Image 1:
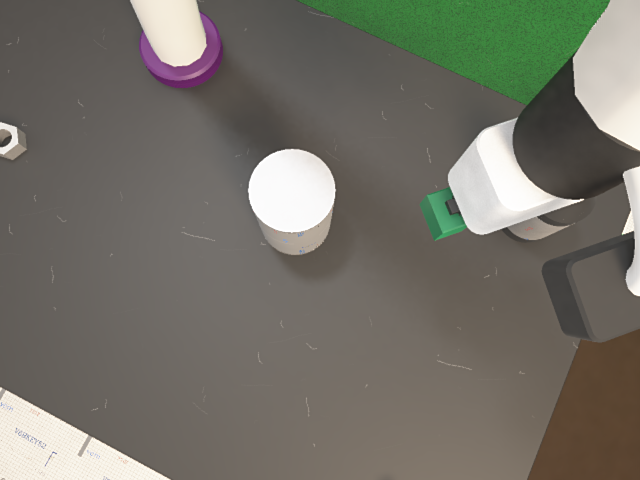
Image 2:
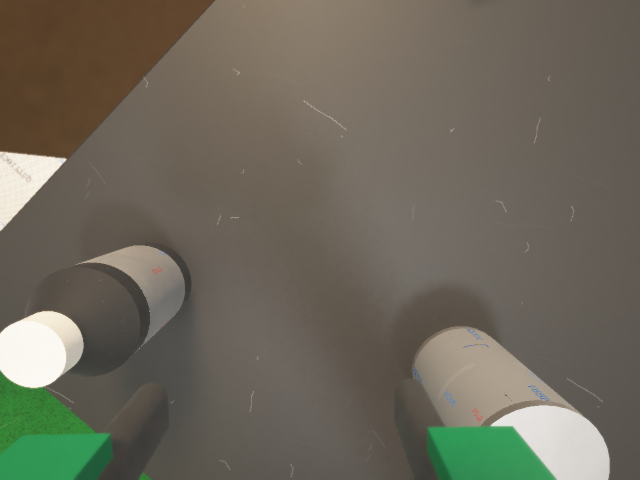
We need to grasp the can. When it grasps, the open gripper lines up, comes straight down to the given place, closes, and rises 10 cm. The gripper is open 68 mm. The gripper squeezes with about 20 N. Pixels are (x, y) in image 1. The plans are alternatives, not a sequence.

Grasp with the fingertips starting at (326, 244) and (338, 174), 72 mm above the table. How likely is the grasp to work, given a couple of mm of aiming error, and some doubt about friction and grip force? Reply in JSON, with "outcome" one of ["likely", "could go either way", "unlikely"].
{"outcome": "could go either way"}

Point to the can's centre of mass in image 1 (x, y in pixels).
(294, 207)

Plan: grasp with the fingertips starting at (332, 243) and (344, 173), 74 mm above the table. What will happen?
It slips out as the fingers close.
